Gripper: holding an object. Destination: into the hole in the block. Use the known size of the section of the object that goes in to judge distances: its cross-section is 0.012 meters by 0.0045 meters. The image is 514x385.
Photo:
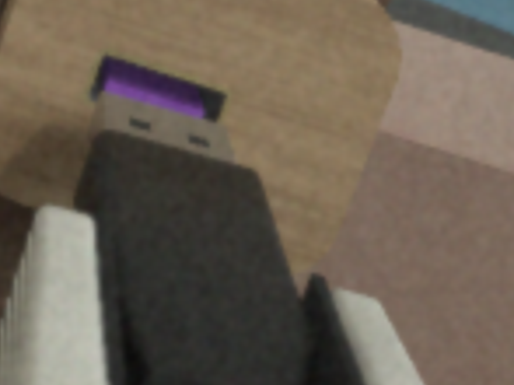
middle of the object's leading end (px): x=156, y=129
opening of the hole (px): x=157, y=96
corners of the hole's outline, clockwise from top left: x=103, y=53, x=227, y=93, x=210, y=139, x=86, y=99
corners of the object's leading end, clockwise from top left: x=100, y=89, x=227, y=125, x=211, y=169, x=85, y=133
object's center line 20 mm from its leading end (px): x=175, y=234
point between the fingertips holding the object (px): x=189, y=306
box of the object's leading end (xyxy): [85, 89, 227, 169]
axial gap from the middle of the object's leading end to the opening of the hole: 5.1 mm
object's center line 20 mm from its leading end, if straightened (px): x=172, y=220
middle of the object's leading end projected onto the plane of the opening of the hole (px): x=152, y=110

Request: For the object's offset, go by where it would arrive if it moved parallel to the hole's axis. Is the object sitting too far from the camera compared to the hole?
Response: Yes

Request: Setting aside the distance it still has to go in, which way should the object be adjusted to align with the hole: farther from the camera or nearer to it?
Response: Nearer

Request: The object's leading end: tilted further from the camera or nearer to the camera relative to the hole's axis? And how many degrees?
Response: 3 degrees nearer

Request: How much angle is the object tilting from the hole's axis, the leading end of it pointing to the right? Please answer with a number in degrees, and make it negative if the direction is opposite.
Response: 0
